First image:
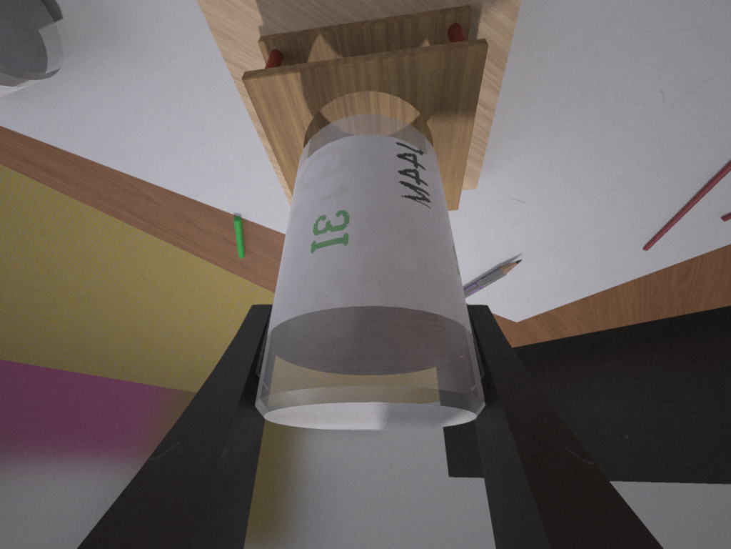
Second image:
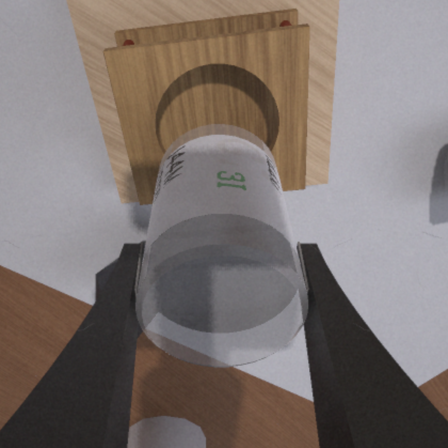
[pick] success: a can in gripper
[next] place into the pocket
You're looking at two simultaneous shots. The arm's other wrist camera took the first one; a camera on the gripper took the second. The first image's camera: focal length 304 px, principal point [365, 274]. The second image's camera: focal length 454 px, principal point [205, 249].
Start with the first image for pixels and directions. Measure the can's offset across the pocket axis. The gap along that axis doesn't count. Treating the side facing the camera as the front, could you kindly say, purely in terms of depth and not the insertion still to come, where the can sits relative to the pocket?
In front of it
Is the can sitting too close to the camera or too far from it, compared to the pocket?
Too close
